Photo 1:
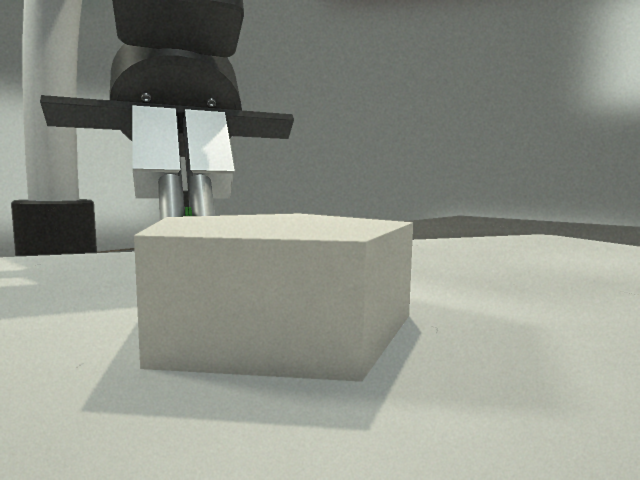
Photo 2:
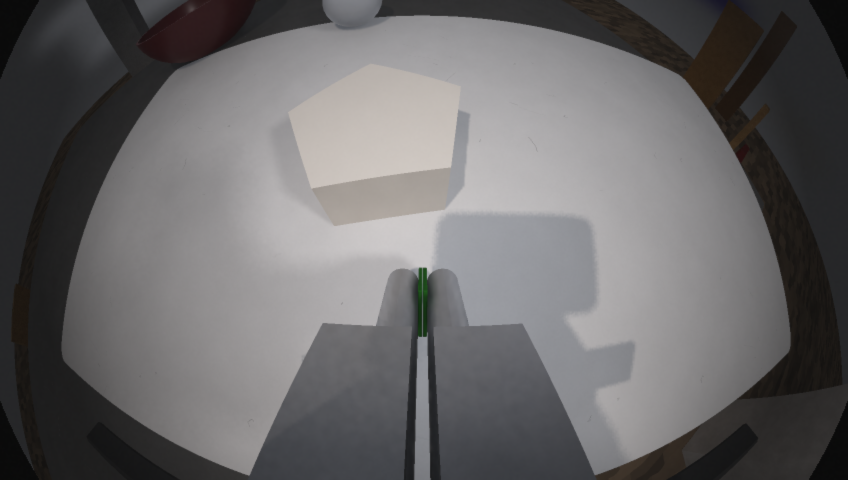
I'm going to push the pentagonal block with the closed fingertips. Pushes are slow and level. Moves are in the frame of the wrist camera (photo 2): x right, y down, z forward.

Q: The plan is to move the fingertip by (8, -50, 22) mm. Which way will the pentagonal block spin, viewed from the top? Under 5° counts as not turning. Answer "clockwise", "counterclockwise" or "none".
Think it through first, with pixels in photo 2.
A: The push goes from (422, 288) to (441, 167).
In photo 2, it goes mostly up.
The center of mass is at (378, 137).
The push's line passes right of the center of mass.
Pushing up, right of the center of mass, turns it counterclockwise.
Answer: counterclockwise
